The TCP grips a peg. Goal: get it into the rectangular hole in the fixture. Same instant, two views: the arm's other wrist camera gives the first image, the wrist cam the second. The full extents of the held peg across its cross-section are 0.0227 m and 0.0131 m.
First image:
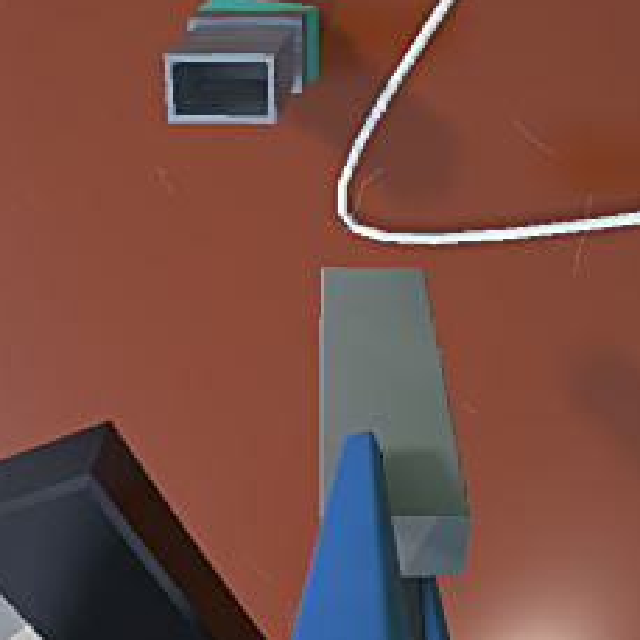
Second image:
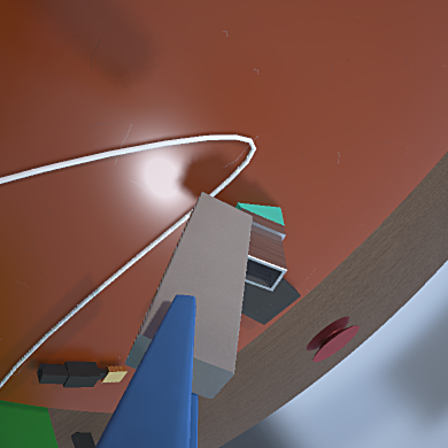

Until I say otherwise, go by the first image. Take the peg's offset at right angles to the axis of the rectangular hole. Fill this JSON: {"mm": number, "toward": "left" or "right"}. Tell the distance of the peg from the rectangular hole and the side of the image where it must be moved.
{"mm": 47.7, "toward": "left"}
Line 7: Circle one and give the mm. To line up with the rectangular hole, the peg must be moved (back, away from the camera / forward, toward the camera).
Forward, toward the camera, 25.4 mm
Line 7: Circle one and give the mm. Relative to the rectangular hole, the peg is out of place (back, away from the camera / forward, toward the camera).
Back, away from the camera, 25.4 mm
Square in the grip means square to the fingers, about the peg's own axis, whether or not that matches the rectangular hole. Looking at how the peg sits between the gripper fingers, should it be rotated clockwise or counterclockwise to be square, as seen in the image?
Counterclockwise
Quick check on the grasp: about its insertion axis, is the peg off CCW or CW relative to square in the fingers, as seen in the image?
CW
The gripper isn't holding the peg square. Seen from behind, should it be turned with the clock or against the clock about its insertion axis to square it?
It should be turned against the clock.
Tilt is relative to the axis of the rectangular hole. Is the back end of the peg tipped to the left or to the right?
right
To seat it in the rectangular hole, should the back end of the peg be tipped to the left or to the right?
left
